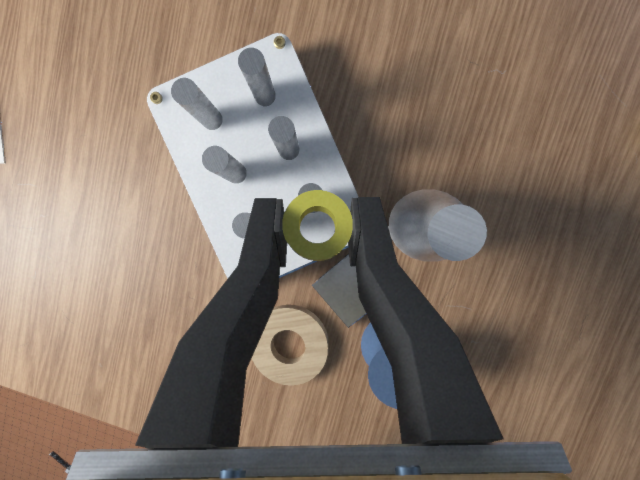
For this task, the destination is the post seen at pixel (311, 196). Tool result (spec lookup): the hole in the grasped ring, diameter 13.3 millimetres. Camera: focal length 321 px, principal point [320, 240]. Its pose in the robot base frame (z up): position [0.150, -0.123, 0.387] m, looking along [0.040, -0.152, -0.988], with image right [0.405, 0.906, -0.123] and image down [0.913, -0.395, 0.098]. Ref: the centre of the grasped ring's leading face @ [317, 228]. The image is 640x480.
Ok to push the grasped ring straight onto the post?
No. Swing the grasped ring's tail end 9° down in the image, pivoting on its leading end. Move the grasped ring 2.6 mm left and 13.1 mm up in the image. Then slide it straight on.
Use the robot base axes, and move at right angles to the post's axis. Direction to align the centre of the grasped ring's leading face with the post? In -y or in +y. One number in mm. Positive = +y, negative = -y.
2.9
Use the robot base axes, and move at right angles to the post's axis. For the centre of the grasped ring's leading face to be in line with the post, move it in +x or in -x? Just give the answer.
-x
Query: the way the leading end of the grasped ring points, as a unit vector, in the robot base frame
[0.15, -0.21, -0.97]
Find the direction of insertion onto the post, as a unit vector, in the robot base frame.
[0.00, -0.14, -0.99]
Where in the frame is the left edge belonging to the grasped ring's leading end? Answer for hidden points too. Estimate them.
[284, 228]
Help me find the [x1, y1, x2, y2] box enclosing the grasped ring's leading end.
[284, 196, 350, 261]
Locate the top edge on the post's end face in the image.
[311, 183]
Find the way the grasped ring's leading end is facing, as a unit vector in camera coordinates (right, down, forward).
[-0.01, 0.12, 0.99]
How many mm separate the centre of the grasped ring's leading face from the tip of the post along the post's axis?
Unclear when looking along the axis: roughly 7 to 21 mm. A side view would settle it.
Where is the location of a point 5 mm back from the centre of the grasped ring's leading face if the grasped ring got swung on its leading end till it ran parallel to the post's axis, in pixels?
[317, 228]
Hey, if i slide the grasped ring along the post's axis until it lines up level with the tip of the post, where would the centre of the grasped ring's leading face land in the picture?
[317, 228]
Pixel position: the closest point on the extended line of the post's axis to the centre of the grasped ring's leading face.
[310, 193]
